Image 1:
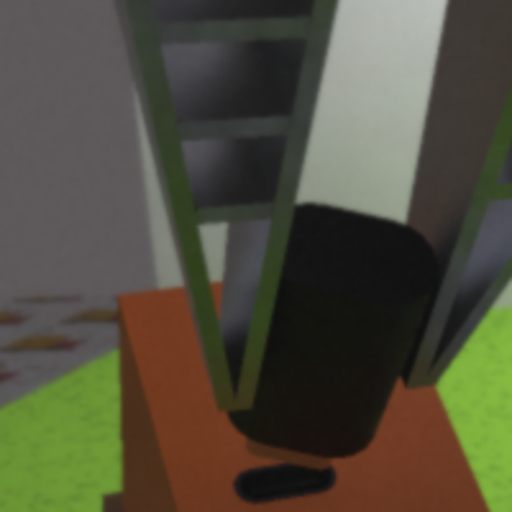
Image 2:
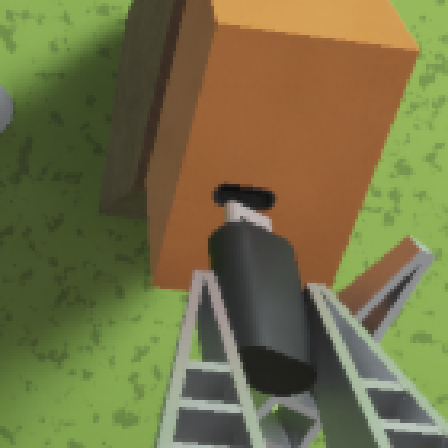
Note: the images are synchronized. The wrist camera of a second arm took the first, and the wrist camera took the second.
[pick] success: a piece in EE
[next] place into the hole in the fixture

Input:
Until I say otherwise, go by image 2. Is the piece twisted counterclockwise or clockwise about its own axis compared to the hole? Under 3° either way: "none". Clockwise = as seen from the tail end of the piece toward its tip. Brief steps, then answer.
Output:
Across its tip, its midline runs from [224, 203] to [267, 224]
Matched to the hole, that would run from [220, 211] to [272, 217]
So it's rolled about 23° clockwise
Answer: clockwise
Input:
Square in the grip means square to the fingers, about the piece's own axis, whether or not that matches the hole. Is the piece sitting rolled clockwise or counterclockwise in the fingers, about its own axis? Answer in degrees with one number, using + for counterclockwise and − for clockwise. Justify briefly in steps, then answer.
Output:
Across its tip, its midline runs from [224, 203] to [267, 224]
Square in the fingers, that would run from [220, 210] to [272, 217]
So it's rolled about 22° clockwise
Answer: -22
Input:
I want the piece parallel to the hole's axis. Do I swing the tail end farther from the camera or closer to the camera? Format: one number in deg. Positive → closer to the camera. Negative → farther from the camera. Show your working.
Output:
If it were straight, the piece would be seen about 33° from end-on
It's seen about 44° from end-on
Its tail end leans 44 - 33 = 11° farther from the camera, so its tip points closer to the camera
Answer: 11
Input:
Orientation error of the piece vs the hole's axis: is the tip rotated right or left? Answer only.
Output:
right
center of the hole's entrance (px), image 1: [285, 480]
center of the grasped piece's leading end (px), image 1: [288, 452]
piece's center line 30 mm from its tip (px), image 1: [348, 262]
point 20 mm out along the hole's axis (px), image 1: [301, 335]
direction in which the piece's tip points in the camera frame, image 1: [-0.19, 0.49, 0.85]
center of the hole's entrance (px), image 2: [244, 197]
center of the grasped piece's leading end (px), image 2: [246, 214]
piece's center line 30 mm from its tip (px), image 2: [268, 365]
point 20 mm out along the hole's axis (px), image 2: [259, 269]
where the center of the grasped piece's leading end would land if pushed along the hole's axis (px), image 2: [243, 198]
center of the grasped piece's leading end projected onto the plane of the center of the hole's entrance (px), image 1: [285, 483]
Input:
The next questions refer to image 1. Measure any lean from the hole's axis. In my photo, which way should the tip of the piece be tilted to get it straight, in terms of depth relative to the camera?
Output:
Toward the camera
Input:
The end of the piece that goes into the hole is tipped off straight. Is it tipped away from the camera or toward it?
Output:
away
